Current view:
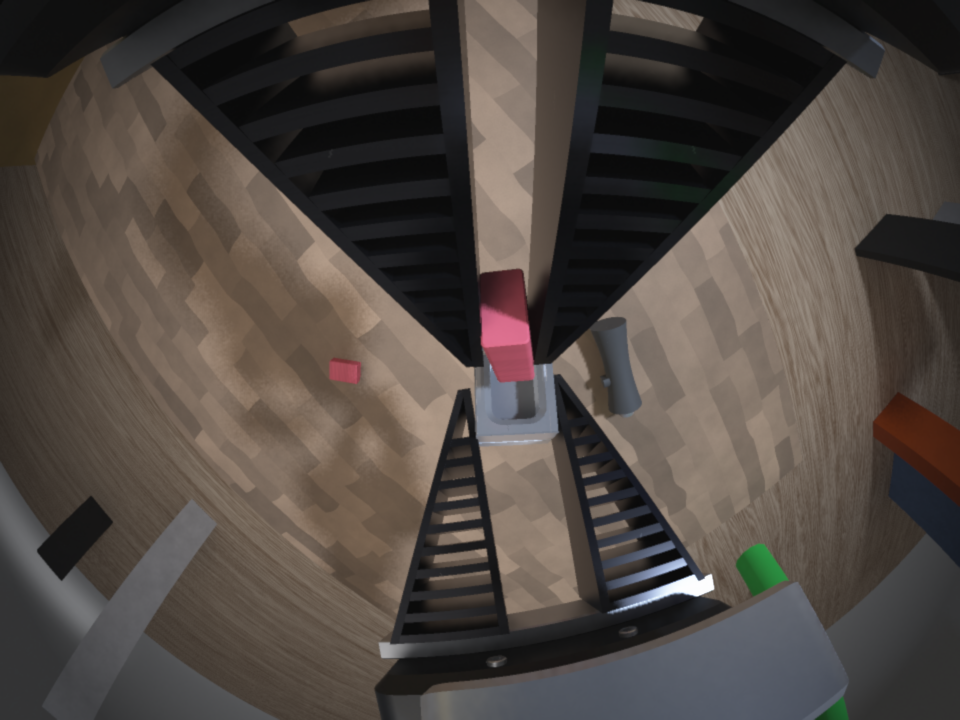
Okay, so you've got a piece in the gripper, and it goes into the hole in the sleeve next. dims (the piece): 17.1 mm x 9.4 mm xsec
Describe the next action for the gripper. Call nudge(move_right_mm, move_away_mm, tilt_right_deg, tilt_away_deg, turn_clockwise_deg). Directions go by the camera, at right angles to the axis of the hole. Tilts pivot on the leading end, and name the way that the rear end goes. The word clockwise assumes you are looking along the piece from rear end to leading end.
nudge(1.3, -3.5, 7, 2, 0)
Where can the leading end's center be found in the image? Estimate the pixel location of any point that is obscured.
[514, 350]
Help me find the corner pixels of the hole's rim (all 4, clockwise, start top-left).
[489, 348], [535, 346], [540, 416], [492, 418]
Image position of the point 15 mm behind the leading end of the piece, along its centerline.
[508, 326]
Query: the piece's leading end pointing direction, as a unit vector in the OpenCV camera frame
[0.16, 0.31, 0.94]
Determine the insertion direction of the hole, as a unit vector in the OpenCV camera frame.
[0.03, 0.33, 0.94]
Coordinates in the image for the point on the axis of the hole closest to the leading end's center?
[517, 363]
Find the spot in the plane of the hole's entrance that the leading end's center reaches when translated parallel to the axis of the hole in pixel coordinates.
[511, 369]
